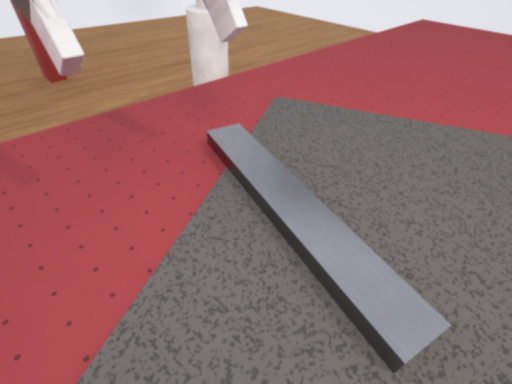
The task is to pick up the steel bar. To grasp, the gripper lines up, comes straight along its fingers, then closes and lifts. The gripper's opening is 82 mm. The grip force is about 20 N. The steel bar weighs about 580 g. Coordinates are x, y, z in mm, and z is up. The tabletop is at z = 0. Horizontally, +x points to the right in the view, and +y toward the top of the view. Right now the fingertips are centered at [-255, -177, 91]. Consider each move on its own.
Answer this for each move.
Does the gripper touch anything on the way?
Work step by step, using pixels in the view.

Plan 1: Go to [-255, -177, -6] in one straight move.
Path of the gripper's tip: [167, 47] to [189, 190]
Height above the table: 91 mm to -6 mm
After 74 mm, a finger hits the steel bar at [231, 142].
Answer: Yes.

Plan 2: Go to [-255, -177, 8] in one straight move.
Path of the gripper's tip: [167, 47] to [187, 175]
Height above the table: 91 mm to 8 mm
After 73 mm, a finger hits the steel bar at [231, 142].
Answer: Yes.

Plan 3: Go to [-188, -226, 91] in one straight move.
Path of the gripper's tip: [167, 47] to [313, 90]
Height above the table: 91 mm to 91 mm
Nothing is in the way.
Answer: No.
